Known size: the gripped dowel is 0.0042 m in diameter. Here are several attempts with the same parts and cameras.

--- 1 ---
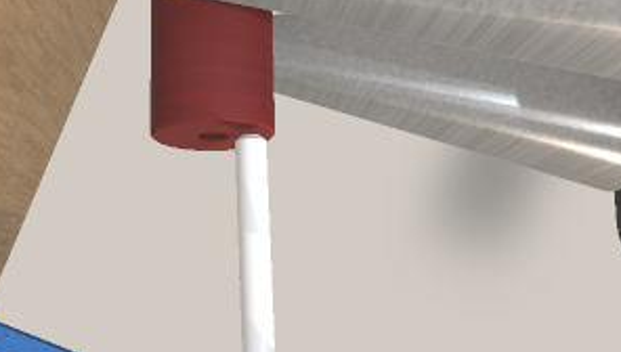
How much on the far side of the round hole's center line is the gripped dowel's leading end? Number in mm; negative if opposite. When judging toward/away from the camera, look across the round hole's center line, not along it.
-4.9

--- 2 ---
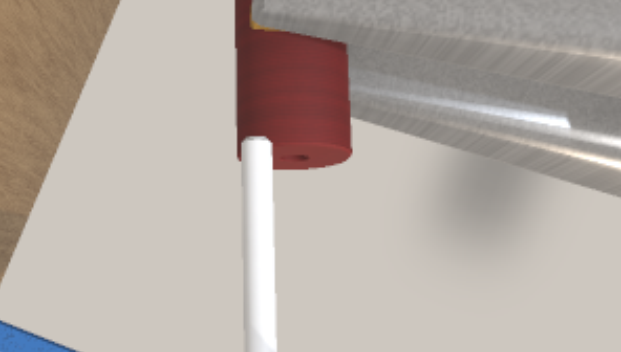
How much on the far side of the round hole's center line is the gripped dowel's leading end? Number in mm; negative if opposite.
-14.6
